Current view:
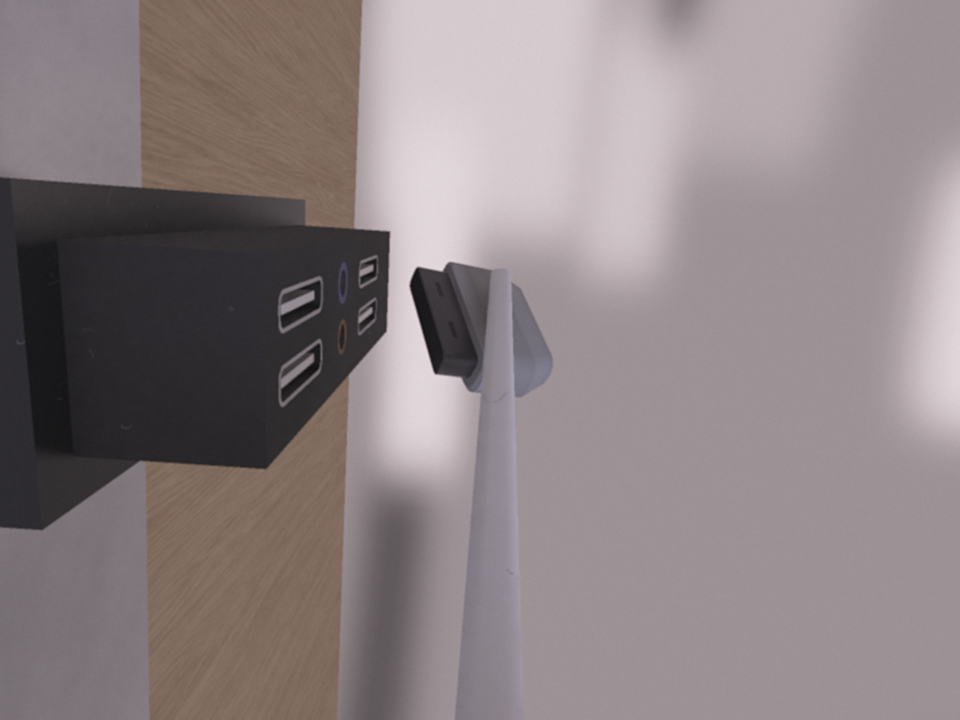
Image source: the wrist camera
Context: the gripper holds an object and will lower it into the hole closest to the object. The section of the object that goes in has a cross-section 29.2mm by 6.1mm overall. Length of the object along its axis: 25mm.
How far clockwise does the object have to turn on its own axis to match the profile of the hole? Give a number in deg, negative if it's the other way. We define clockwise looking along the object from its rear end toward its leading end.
29
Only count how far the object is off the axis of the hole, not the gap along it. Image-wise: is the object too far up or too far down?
Too far down
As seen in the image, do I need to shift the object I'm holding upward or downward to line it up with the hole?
upward
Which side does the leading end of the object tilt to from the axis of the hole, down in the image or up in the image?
Up
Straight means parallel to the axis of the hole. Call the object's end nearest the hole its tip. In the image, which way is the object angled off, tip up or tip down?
Tip up
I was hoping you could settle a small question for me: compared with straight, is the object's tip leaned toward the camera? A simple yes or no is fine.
Yes
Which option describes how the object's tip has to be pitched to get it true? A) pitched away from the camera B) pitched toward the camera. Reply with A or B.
A
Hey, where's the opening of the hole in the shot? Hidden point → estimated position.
(302, 302)
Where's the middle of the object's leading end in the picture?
(425, 317)
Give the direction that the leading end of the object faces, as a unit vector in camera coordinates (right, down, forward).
[-0.88, -0.12, -0.46]
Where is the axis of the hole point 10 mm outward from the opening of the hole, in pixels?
(351, 305)
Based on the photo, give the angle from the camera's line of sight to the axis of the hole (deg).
74
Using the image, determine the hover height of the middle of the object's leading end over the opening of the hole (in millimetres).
25.1
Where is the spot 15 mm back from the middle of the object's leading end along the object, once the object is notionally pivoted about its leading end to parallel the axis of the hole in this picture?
(498, 322)
